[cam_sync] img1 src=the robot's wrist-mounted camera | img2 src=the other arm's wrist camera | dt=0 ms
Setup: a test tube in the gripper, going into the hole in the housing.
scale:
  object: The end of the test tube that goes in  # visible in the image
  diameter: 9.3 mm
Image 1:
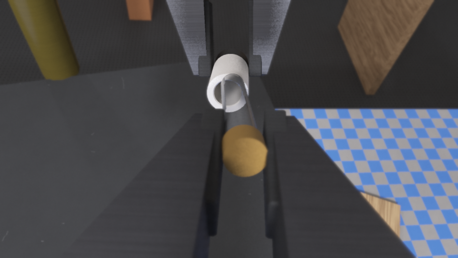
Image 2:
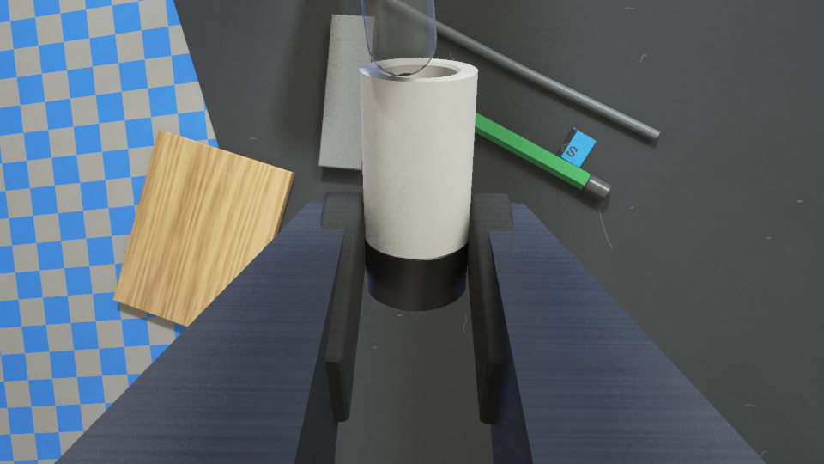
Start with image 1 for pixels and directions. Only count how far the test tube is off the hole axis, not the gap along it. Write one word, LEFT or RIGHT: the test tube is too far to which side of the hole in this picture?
RIGHT

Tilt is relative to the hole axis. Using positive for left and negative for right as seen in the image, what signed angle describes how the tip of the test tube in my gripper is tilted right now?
6°

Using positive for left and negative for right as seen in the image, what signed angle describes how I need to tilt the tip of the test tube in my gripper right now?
-6°

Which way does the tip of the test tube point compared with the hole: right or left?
Left

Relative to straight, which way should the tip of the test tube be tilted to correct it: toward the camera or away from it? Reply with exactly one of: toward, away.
toward

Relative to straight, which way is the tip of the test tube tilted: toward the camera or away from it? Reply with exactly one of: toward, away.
away

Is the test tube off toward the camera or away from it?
toward

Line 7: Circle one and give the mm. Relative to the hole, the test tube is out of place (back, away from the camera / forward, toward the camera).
Forward, toward the camera, 5.4 mm
